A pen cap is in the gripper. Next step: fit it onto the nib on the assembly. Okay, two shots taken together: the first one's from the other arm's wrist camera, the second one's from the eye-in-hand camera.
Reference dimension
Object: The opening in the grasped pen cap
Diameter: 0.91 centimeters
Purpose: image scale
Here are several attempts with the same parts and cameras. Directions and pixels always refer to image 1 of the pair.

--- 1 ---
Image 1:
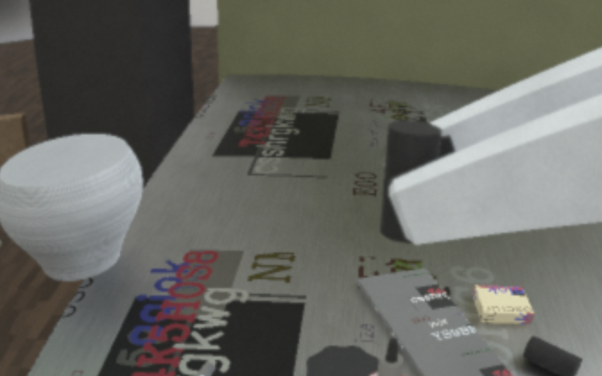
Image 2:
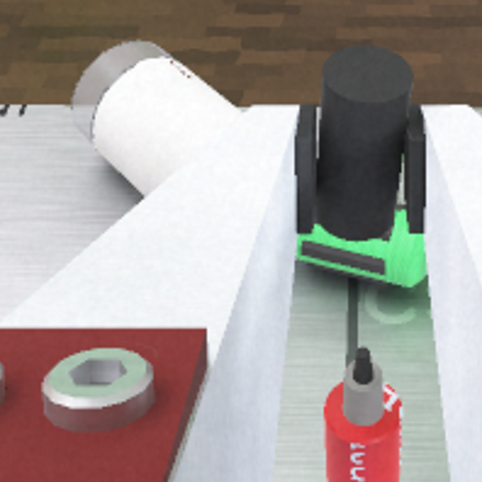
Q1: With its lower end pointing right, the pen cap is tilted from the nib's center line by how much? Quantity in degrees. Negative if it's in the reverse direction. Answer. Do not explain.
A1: 0
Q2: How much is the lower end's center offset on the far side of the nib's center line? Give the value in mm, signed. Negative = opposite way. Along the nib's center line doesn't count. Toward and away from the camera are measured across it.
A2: -1.3
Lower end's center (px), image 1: (404, 232)

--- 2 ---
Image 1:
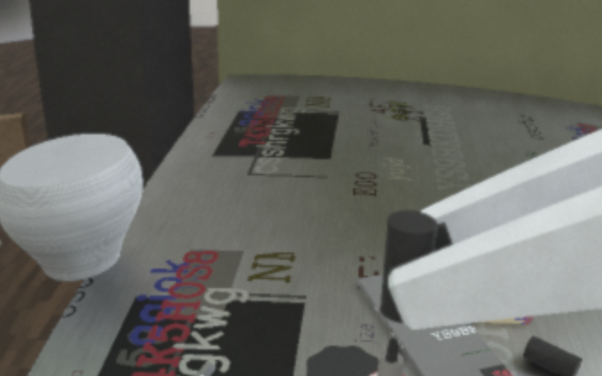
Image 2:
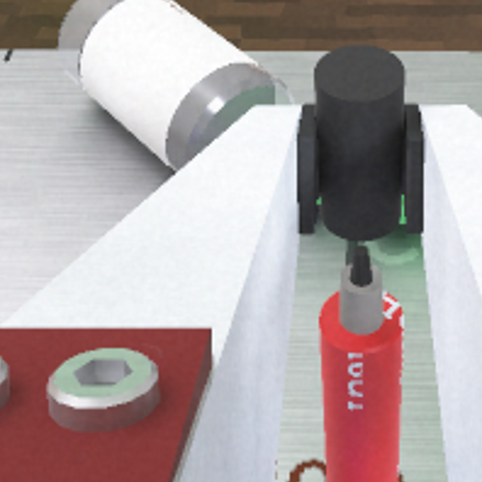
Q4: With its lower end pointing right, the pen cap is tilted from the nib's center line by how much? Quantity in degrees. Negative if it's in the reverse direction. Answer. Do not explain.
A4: 0
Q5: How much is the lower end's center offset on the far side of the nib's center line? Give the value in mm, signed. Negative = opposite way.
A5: 0.2
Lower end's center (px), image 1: (402, 310)
